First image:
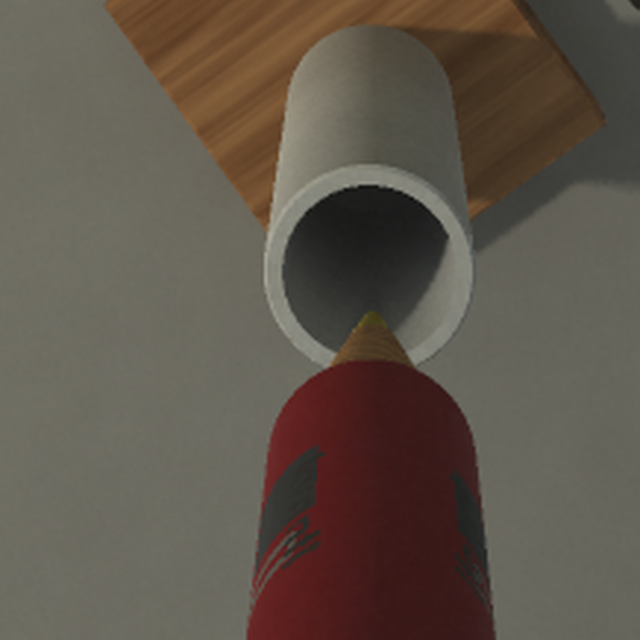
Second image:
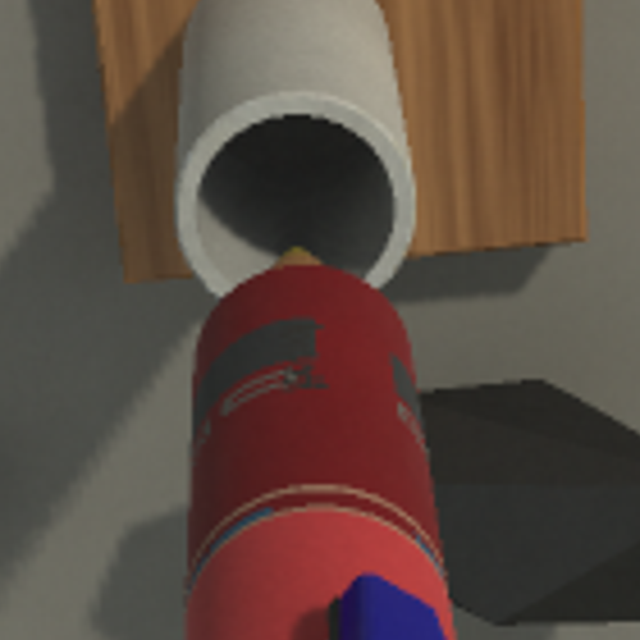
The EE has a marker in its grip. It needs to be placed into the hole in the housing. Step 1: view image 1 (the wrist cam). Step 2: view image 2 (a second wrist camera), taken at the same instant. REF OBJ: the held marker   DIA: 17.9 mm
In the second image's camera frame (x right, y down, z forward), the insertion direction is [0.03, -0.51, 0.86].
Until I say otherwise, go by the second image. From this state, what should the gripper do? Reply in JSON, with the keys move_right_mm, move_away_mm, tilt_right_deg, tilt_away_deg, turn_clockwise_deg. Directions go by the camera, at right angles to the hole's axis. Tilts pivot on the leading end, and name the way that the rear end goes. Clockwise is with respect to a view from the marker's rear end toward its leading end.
{"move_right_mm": 0.1, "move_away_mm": -0.3, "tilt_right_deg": 0, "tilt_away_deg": 0, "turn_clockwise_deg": 0}
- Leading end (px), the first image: (372, 320)
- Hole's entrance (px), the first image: (369, 272)
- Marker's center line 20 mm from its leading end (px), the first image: (372, 429)
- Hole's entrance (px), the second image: (295, 211)
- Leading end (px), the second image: (296, 256)
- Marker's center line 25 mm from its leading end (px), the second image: (302, 366)
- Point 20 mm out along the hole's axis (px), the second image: (299, 291)
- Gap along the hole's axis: 10.7 mm
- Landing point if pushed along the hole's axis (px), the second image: (293, 215)
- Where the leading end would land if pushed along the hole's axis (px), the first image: (372, 271)
